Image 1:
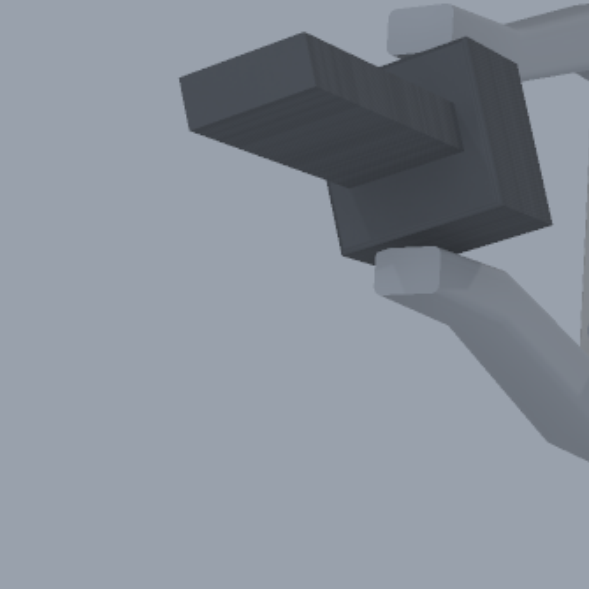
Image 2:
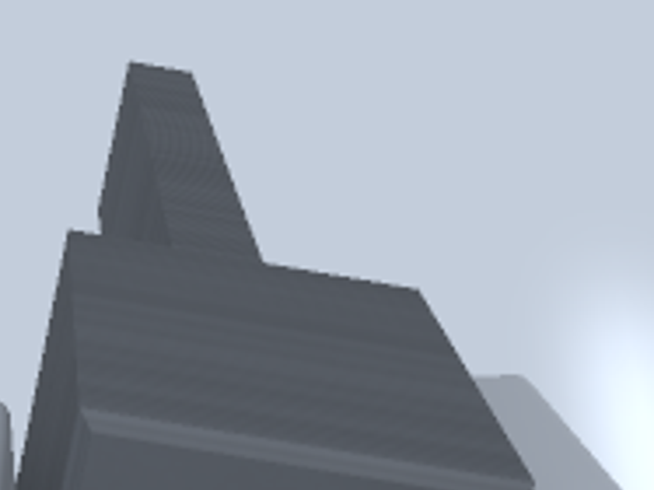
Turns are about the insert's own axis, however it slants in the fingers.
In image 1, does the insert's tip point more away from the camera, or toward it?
Toward
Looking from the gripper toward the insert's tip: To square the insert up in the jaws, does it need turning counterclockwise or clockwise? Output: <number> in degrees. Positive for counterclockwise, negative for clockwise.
15
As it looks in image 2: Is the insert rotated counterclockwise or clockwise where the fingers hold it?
Clockwise
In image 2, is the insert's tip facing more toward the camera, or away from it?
Away
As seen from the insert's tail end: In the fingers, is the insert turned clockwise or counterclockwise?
Clockwise
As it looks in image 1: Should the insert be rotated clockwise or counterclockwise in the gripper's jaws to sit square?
Clockwise
